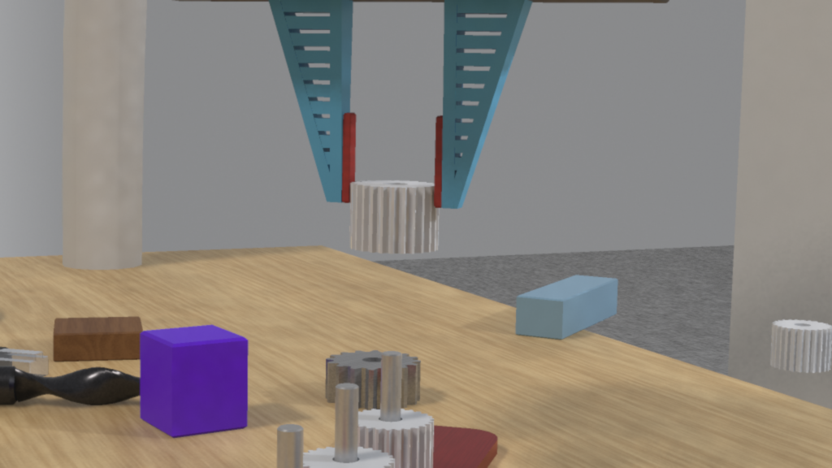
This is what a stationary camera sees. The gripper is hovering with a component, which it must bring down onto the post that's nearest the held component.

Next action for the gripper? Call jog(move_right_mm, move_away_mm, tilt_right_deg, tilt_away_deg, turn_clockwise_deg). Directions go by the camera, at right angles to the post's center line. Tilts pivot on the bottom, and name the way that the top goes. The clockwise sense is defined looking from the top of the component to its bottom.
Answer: jog(0.0, -0.1, 0, 0, 0)
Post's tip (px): (391, 352)
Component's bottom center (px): (393, 248)
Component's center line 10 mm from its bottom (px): (394, 208)
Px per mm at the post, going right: 4.0
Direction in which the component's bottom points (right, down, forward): [-0.02, 0.99, 0.12]
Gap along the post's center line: 27 mm
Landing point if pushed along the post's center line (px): (391, 352)
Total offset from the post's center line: 0 mm
